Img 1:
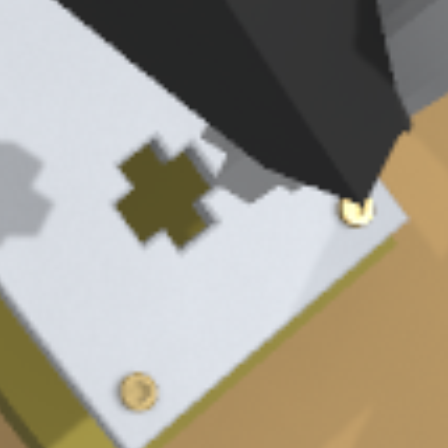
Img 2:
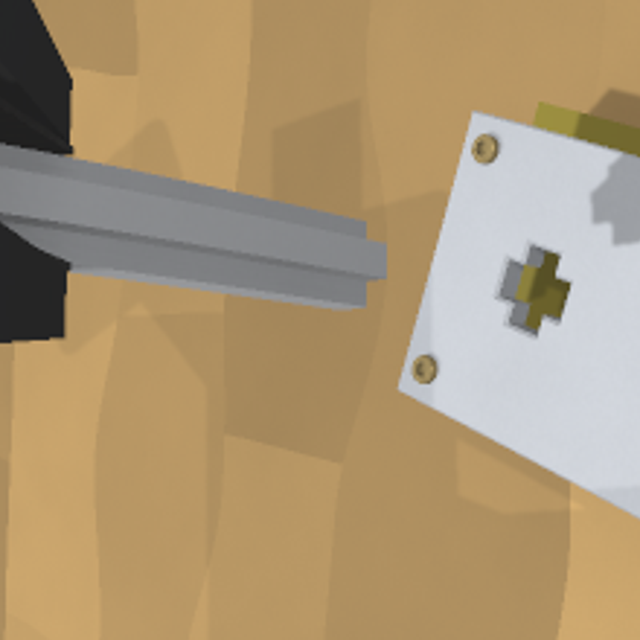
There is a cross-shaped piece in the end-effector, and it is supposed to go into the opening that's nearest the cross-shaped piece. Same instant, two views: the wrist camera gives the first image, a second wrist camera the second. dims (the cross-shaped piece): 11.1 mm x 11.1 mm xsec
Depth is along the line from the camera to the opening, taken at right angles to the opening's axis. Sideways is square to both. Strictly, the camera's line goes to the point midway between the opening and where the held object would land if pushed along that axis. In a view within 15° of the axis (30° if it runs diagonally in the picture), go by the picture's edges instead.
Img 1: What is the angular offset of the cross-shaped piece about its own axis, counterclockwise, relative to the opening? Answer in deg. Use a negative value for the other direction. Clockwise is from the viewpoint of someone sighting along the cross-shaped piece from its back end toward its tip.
23.0
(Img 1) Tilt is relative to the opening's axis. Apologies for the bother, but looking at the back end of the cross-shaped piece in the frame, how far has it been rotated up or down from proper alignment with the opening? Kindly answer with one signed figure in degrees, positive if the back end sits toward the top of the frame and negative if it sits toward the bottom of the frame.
+2.9°
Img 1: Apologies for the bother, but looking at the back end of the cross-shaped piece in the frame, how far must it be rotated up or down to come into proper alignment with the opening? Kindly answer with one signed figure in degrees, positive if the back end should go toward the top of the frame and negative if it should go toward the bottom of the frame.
-2.9°
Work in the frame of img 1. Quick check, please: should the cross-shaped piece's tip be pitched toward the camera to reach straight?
Yes
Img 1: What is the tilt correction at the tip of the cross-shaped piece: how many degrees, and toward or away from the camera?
4.0° toward the camera
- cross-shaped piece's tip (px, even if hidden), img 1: [255, 147]
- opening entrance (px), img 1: [168, 193]
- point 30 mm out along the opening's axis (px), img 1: [237, 156]
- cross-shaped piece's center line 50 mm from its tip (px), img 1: [394, 33]
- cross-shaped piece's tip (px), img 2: [356, 266]
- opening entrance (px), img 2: [531, 289]
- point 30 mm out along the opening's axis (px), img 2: [391, 271]
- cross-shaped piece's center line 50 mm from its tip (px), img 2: [23, 208]
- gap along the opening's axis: 36 mm
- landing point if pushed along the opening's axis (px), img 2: [531, 289]
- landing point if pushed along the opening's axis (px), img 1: [168, 194]
